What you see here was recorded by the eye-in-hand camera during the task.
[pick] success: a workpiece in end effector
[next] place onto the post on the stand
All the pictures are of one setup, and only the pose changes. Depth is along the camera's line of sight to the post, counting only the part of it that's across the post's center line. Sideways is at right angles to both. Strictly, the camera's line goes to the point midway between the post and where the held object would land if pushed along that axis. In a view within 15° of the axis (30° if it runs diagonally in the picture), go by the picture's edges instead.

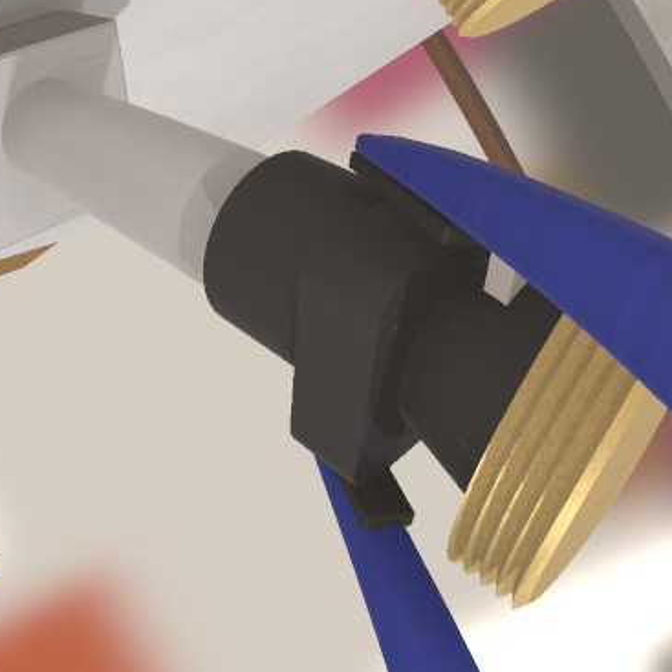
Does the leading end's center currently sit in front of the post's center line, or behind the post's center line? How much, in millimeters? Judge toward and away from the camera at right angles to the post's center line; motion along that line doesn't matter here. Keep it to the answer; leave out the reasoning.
0 mm
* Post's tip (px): (236, 221)
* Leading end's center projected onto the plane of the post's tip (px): (237, 220)

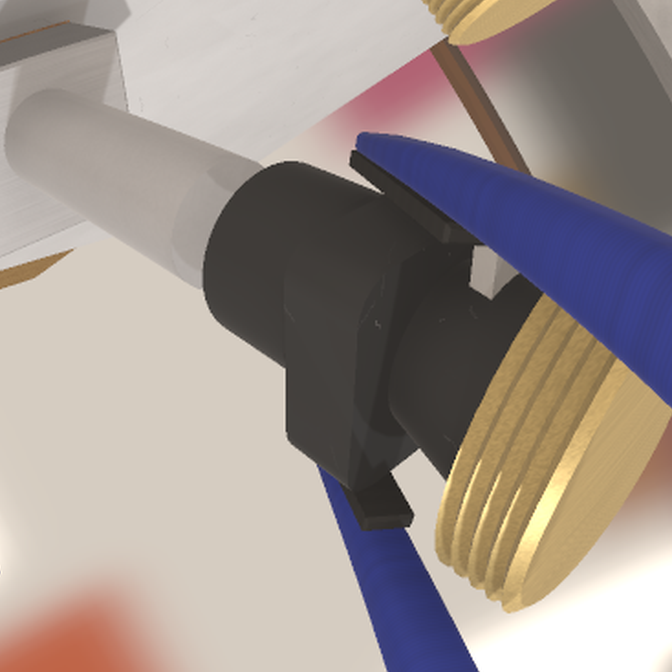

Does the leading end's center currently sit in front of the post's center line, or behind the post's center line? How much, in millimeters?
0 mm
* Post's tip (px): (228, 226)
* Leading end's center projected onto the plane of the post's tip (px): (228, 226)

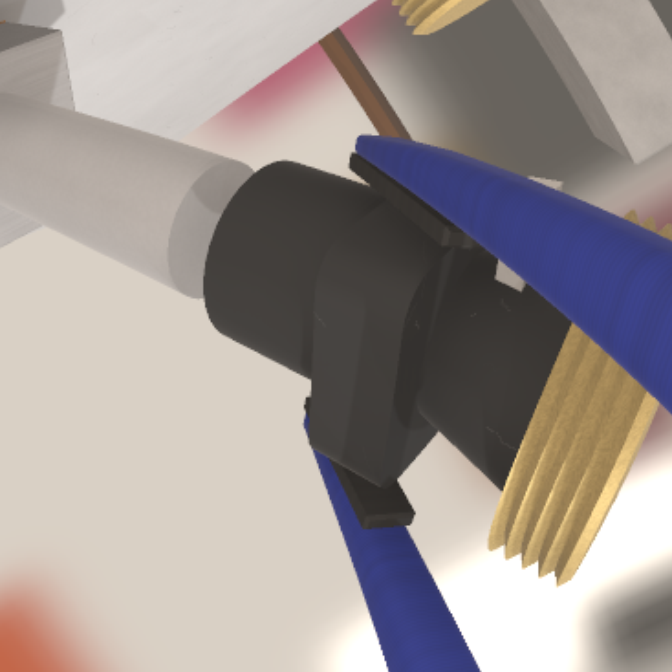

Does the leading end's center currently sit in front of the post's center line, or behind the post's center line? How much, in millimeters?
0 mm
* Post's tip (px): (218, 231)
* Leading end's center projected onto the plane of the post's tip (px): (218, 231)

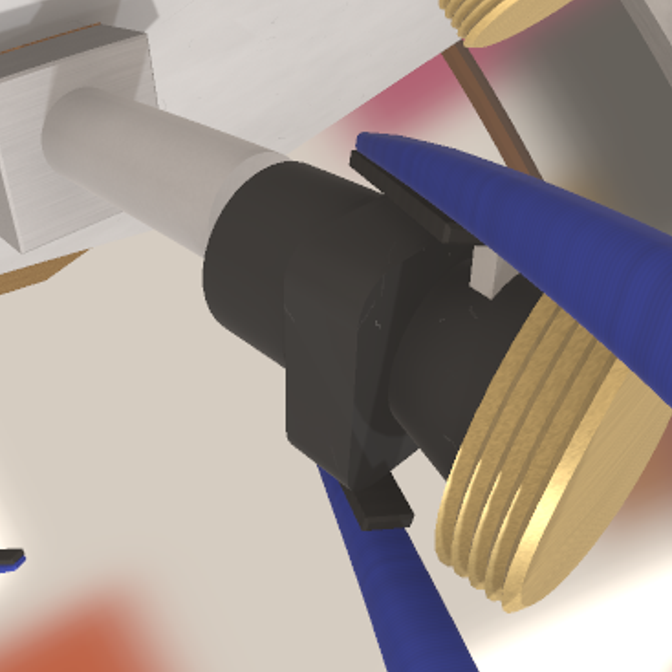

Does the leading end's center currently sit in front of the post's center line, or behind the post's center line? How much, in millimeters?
9 mm in front
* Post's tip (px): (259, 215)
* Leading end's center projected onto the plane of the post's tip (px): (216, 219)

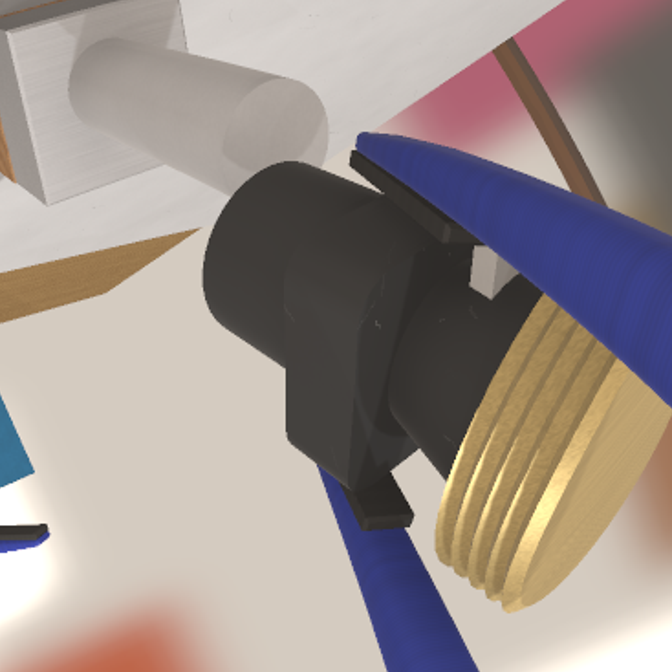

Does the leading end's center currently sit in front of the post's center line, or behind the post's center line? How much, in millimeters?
4 mm in front
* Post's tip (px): (278, 145)
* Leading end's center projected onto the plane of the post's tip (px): (225, 222)

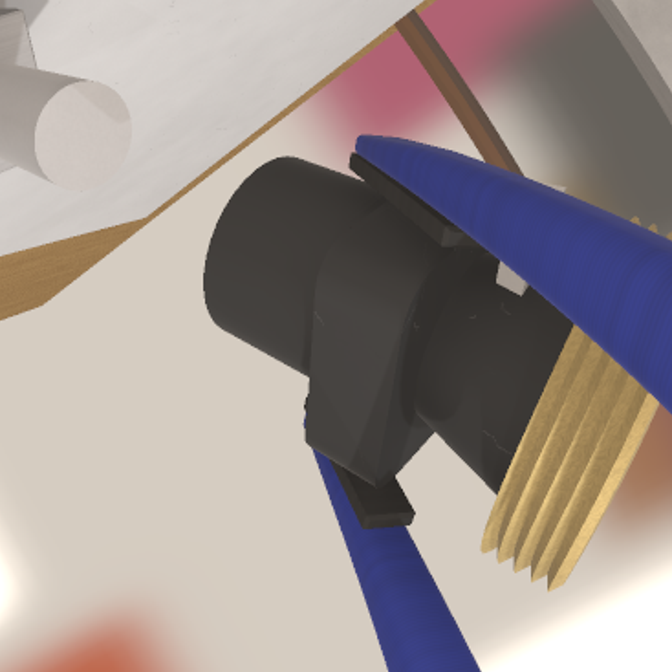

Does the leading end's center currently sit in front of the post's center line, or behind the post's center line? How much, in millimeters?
3 mm behind
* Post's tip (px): (84, 136)
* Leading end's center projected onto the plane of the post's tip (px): (84, 168)

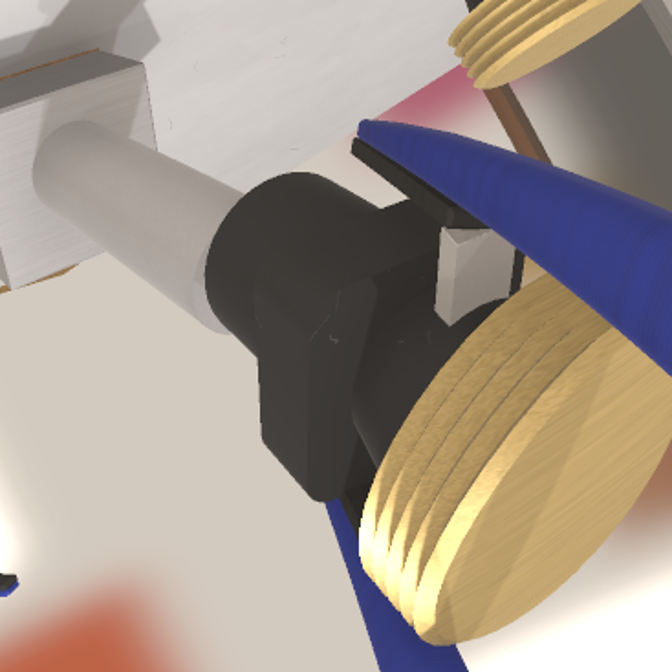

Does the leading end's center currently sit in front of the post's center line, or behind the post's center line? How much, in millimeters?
3 mm in front
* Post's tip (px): (248, 272)
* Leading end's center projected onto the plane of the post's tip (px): (252, 239)

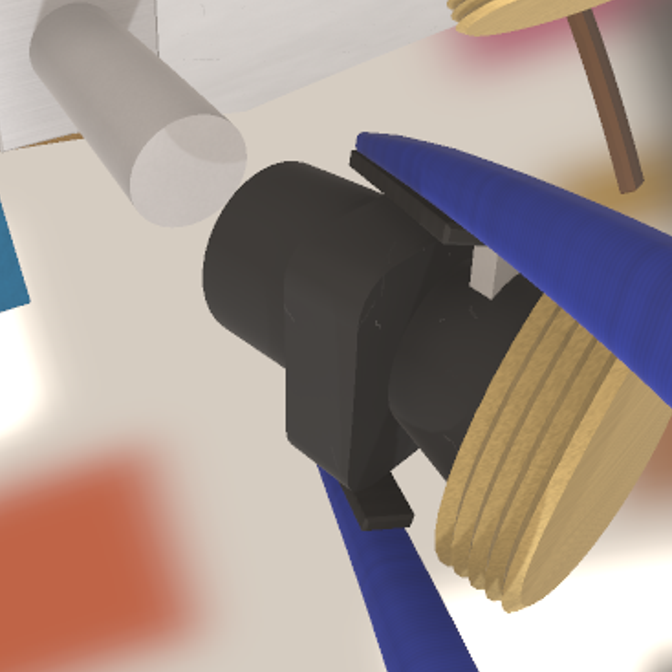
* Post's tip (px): (190, 173)
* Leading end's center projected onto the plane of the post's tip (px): (200, 168)
